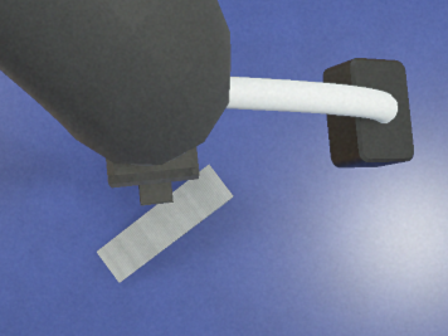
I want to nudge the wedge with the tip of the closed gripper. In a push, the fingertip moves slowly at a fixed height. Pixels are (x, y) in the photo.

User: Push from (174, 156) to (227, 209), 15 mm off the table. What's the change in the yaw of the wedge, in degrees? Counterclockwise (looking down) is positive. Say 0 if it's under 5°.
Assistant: -42
